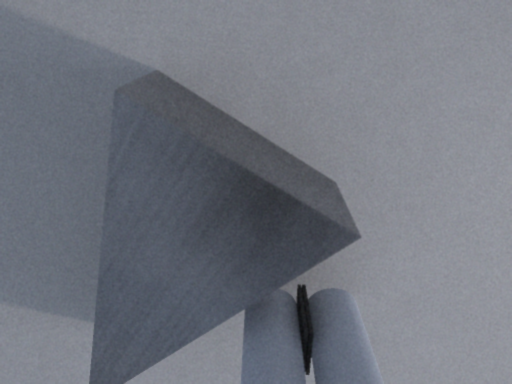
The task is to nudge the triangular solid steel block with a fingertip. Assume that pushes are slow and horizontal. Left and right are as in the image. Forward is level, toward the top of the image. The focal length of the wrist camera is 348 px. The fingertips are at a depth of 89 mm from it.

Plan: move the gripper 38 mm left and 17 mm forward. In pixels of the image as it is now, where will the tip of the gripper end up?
(141, 247)

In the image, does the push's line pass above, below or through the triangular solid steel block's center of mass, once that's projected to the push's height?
Below it

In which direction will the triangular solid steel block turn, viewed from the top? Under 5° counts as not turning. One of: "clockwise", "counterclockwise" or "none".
clockwise

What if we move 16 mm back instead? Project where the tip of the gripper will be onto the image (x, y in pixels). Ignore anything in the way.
(296, 347)

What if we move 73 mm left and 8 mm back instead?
(26, 324)
